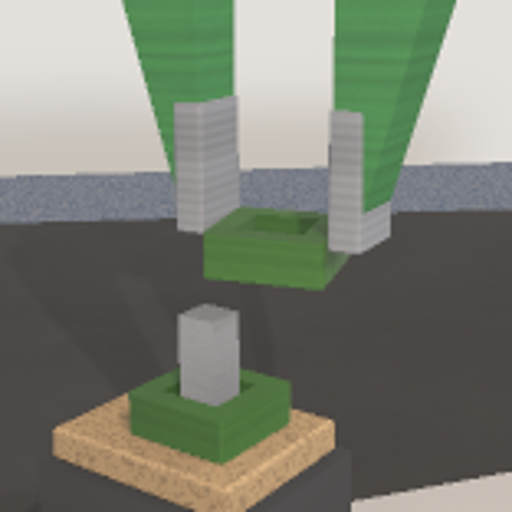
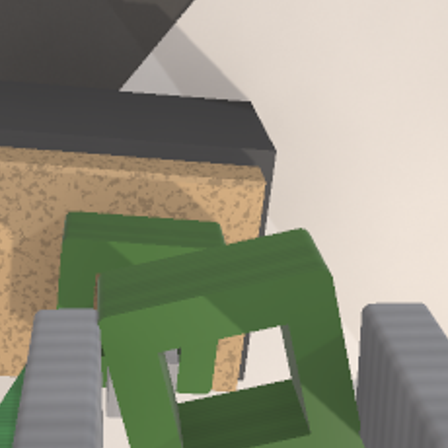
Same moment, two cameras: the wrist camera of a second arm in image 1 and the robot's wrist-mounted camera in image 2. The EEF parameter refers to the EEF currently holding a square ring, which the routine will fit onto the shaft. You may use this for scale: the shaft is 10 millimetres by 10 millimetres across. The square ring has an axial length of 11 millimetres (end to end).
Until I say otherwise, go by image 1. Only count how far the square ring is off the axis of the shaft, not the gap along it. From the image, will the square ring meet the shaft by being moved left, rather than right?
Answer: Yes
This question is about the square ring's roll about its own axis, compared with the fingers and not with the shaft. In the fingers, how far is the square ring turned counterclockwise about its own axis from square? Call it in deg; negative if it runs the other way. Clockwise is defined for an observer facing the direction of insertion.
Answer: 12
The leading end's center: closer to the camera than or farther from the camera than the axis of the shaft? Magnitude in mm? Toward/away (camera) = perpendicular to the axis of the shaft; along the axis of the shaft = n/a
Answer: Farther, 7.0 mm
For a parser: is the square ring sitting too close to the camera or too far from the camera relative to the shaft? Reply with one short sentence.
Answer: It is too far from the camera.
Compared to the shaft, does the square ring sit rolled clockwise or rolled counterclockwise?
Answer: Counterclockwise
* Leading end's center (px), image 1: (278, 267)
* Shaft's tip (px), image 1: (208, 313)
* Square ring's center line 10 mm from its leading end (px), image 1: (278, 226)
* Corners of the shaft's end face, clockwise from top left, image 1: (178, 314), (204, 303), (238, 311), (212, 323)
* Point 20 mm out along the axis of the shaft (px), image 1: (206, 229)
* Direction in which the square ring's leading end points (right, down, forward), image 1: [0.01, 0.96, 0.29]
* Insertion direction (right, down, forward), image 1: [0.03, 0.96, 0.28]
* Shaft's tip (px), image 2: (142, 391)
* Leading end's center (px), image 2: (222, 341)
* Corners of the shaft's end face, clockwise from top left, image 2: (111, 359), (178, 364), (172, 421), (106, 417)
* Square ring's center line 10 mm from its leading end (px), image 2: (234, 391)
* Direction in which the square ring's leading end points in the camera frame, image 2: [-0.02, -0.24, 0.97]
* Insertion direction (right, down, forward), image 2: [-0.01, -0.24, 0.97]
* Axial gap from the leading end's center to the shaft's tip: 8.8 mm
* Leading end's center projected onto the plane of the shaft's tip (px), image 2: (214, 304)
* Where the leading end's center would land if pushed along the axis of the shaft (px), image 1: (278, 303)
